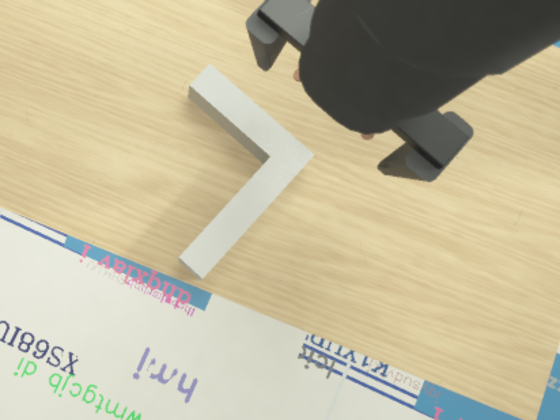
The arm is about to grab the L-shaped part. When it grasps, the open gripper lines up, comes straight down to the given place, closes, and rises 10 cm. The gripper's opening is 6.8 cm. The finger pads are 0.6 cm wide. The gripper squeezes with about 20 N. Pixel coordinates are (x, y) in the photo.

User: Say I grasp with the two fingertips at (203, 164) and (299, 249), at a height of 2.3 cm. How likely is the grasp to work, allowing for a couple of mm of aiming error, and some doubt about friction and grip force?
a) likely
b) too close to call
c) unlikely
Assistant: b
